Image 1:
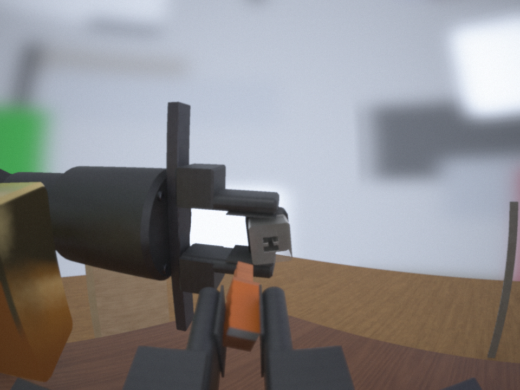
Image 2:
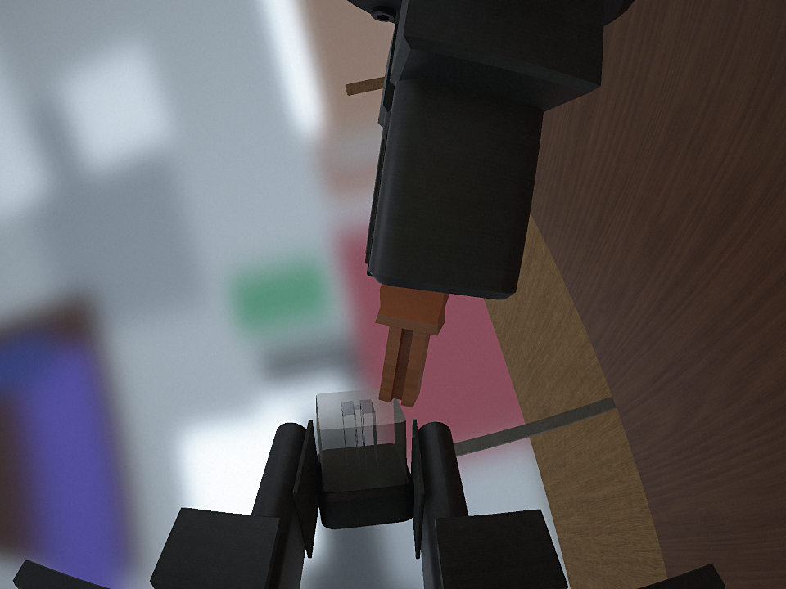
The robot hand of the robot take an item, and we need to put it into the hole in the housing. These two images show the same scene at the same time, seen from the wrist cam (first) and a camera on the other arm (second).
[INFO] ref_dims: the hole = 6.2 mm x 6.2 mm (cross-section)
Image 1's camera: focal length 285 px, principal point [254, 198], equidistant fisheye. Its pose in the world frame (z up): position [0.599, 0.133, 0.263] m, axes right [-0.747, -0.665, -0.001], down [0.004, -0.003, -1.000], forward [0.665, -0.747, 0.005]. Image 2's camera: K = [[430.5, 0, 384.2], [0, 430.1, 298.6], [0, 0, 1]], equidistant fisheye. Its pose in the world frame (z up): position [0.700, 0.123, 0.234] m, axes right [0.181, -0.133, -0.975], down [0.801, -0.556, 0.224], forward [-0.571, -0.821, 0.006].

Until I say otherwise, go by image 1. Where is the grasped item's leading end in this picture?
[243, 268]

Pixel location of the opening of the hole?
[271, 244]

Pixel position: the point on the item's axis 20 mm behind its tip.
[242, 302]

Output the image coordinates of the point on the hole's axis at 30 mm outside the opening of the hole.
[279, 277]

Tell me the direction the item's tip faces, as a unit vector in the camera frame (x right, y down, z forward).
[-0.01, -0.35, 0.94]

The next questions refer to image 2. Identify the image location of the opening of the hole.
[357, 407]

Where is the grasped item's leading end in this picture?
[399, 397]

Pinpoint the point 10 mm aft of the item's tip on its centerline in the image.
[408, 341]

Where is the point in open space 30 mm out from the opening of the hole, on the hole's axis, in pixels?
[348, 254]

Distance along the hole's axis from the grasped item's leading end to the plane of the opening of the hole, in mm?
6.8 mm

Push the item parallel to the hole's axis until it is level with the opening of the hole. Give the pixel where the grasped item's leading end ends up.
[400, 432]

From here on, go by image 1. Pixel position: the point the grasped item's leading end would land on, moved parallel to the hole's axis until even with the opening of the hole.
[243, 262]

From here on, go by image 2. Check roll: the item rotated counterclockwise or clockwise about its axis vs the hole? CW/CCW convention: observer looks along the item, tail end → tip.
clockwise

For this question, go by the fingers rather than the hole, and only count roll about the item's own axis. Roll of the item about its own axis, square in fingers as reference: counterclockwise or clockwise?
clockwise

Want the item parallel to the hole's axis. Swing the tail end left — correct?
yes

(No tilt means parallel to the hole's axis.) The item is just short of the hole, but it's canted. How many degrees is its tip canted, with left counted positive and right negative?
+10°

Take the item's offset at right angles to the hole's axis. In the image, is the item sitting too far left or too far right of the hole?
Right

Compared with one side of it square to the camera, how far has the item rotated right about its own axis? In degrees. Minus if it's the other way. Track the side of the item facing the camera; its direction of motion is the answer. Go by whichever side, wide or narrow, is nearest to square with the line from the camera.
-9

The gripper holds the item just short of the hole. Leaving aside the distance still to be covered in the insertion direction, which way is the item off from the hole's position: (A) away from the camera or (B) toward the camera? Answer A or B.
B

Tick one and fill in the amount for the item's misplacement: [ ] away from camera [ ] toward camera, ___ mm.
Toward camera, 11.1 mm

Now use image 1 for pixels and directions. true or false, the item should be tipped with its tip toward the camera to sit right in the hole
false

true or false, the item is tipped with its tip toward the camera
true
